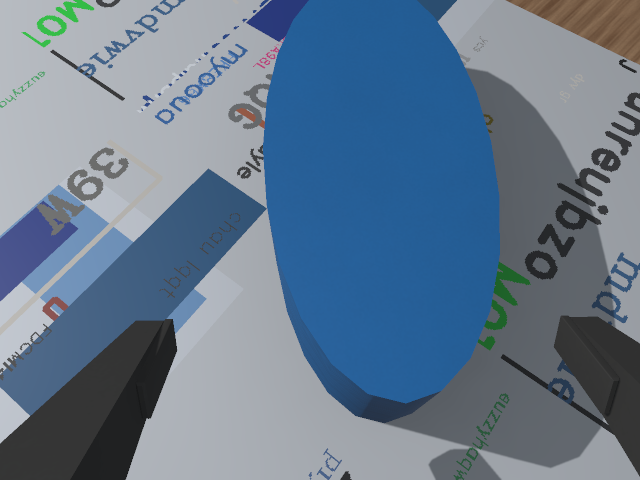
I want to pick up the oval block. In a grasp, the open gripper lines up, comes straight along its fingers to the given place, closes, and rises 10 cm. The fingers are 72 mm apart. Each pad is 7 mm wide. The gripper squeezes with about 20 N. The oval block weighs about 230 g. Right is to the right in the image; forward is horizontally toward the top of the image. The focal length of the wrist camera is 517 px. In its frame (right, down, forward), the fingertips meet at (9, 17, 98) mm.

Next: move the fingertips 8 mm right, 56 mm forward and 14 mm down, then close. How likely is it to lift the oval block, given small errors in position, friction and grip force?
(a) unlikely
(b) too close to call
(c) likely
a
